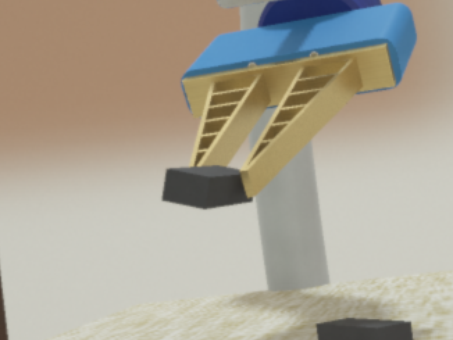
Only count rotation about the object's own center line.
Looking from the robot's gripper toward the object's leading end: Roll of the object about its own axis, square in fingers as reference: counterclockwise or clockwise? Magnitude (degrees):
18 degrees counterclockwise
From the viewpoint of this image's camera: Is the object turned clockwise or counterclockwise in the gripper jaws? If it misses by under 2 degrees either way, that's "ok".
clockwise
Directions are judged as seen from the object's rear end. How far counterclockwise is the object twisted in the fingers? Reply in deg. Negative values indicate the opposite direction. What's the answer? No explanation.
18
